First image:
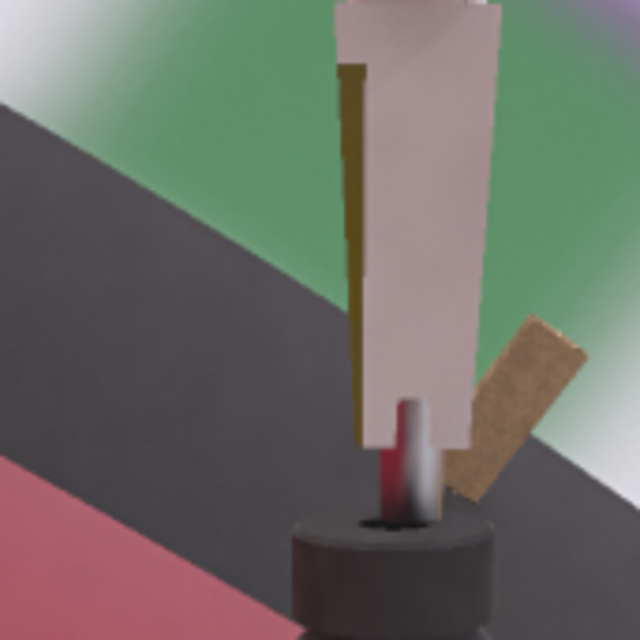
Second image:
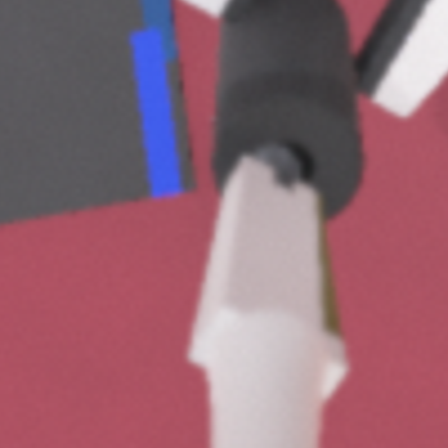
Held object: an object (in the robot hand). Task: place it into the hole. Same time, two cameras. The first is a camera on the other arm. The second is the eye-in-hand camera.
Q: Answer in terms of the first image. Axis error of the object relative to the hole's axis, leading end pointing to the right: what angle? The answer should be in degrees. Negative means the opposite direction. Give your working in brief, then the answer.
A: Leading end at [410, 519]
20 mm back along its center line: [415, 198]
If it were straight, that would be at [411, 198]
The difference has a component of 3.8 px to the right
At about 16.71 px/mm, that's 3.8 / 16.71 = 0.2 mm
Its back end leans asin(0.2 / 20) = 1° that way, so its leading end points to the left
=> -1
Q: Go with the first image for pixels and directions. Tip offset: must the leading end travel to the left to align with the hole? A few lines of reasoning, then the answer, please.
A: Leading end at [410, 519], hole at [393, 523]
Gap along the axis ≈ 0.2 mm
Pushed straight in, it lands at [410, 522]
Its miss has a component of 16.8 px to the right
Scale that way ≈ 16.13 px/mm
Offset = 16.8 / 16.13 = 1.0 mm
=> yes
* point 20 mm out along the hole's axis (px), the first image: [393, 200]
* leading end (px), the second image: [273, 166]
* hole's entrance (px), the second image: [287, 166]
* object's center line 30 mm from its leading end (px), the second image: [268, 349]
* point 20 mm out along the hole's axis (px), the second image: [290, 279]
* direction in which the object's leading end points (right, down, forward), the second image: [0.02, -0.63, 0.78]
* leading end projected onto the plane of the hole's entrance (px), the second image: [273, 165]
